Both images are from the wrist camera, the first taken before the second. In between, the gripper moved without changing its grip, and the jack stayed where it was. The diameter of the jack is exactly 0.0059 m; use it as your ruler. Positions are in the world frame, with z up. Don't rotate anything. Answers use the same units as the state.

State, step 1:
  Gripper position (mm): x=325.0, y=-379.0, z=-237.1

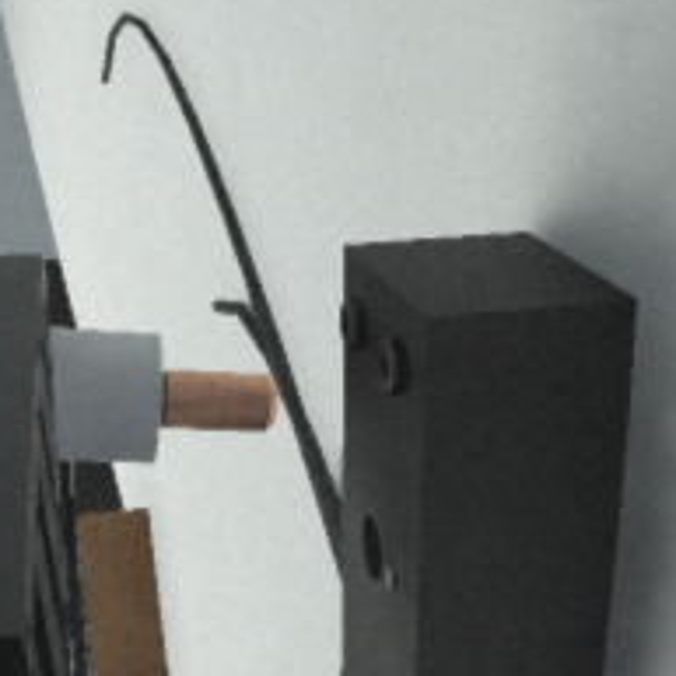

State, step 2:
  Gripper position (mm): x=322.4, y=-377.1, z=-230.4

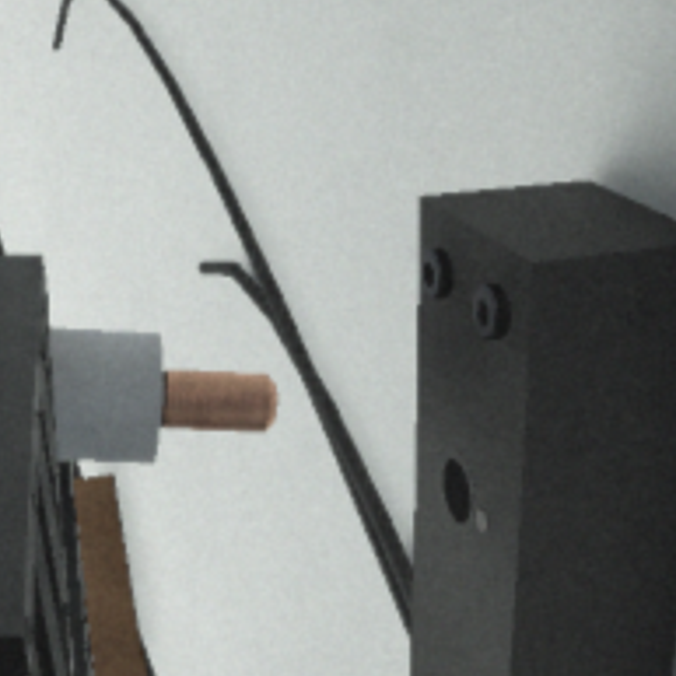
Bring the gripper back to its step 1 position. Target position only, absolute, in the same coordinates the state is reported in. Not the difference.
x=325.0, y=-379.0, z=-237.1
